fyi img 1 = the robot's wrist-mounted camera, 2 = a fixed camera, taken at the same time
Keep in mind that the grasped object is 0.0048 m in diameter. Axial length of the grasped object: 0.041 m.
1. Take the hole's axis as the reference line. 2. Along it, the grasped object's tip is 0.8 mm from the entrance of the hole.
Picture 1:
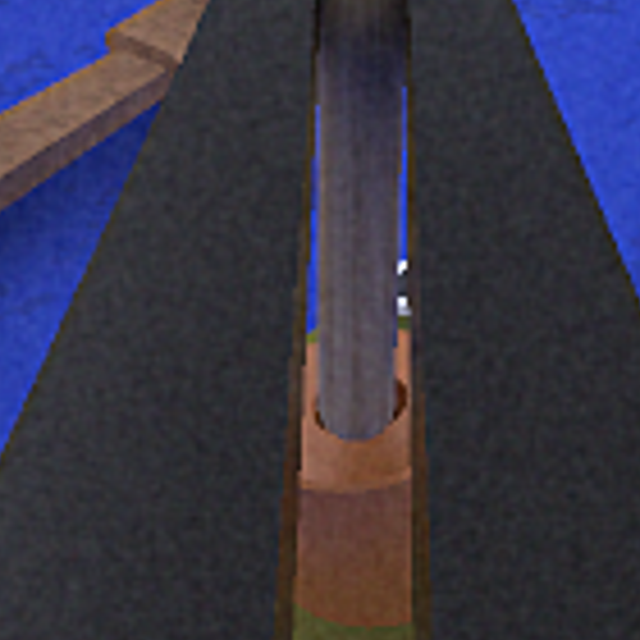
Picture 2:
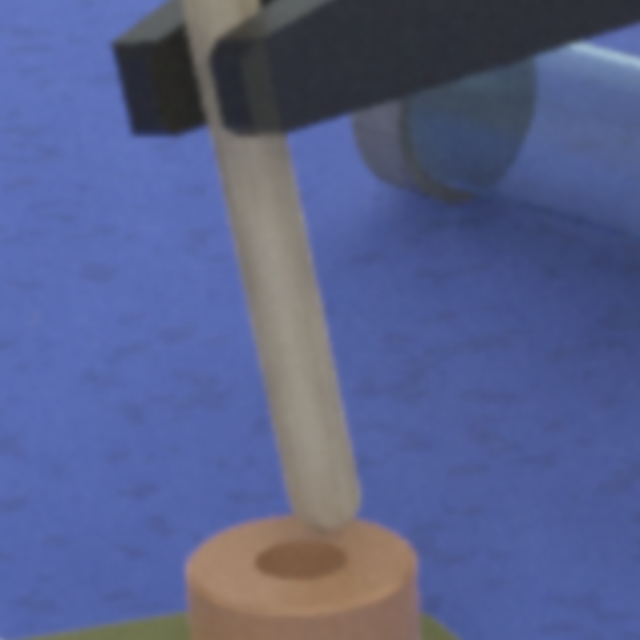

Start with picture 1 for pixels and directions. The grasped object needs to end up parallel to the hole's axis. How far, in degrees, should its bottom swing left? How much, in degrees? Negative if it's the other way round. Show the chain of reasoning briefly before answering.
Bottom at (355, 431)
30 mm back along its center line: (362, 20)
If it were straight, that would be at (269, 25)
The difference has a component of 91.1 px right
At about 17.85 px/mm, that's 91.1 / 17.85 = 5.1 mm
Its top leans asin(5.1 / 30) = 10° that way, so its bottom points left
=> -10
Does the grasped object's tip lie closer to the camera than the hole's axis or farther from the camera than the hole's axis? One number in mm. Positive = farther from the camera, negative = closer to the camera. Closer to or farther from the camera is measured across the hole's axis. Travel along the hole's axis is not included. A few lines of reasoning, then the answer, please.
Picture 1: bottom at (355, 431), hole at (360, 402)
Picture 2: bottom at (331, 529), hole at (300, 560)
Let g be the gap along the axis, d the offset away from picture 1's camera, and s the offset to the right in picture 1
s ≈ -0.6 mm
In picture 1 it looks -1.7 mm out along the axis: 0.77 g + 0.64 d = -1.7
In picture 2 it looks 2.0 mm out along the axis: 0.91 g - 0.38 d + 0.19 s = 2.0
Solving: g = 0.8 mm, d = -3.6 mm
=> -3.6
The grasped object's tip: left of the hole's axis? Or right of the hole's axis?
Left
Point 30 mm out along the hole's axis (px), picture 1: (277, 5)
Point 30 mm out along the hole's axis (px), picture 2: (274, 137)
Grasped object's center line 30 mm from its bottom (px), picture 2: (241, 103)
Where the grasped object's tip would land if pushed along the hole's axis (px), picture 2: (332, 540)
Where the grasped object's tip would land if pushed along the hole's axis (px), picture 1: (358, 441)
